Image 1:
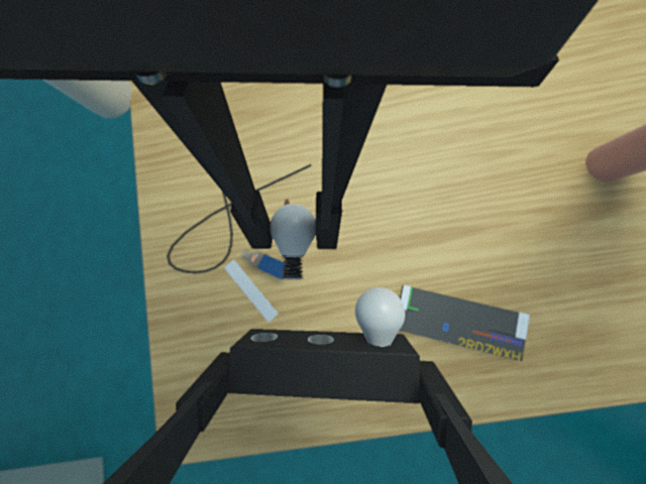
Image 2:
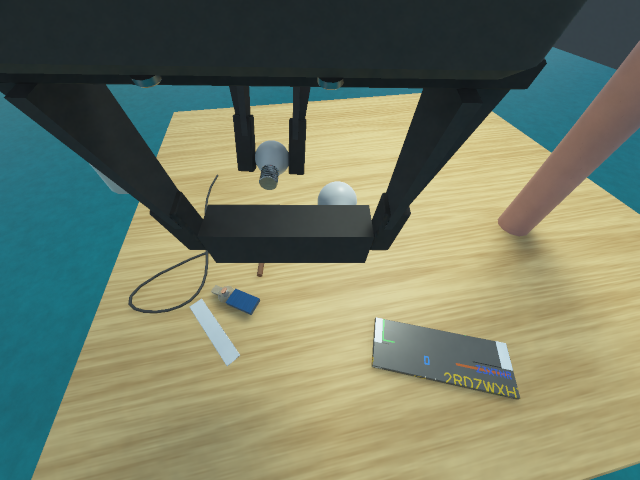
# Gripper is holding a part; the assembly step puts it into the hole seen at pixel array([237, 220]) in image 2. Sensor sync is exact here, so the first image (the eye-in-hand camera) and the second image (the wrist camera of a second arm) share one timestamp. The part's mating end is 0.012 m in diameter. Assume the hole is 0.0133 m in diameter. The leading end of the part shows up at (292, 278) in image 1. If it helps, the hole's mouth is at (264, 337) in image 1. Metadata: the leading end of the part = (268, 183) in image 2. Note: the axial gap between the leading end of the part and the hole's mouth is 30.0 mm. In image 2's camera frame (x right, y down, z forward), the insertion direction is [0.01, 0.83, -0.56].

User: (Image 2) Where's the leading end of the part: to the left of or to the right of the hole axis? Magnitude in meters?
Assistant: right, 0.0133 m
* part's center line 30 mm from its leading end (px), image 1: (293, 220)
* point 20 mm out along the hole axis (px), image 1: (265, 297)
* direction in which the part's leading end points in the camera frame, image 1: [-0.02, 1.00, -0.06]
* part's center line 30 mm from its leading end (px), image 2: (273, 155)
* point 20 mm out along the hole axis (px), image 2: (243, 194)
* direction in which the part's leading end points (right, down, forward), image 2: [0.01, 0.81, -0.58]
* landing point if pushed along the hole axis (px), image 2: (262, 220)
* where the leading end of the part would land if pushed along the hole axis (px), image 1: (291, 337)
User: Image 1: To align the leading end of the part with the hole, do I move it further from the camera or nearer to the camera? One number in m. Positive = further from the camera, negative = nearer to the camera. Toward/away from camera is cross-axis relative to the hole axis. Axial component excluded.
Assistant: 0.0032
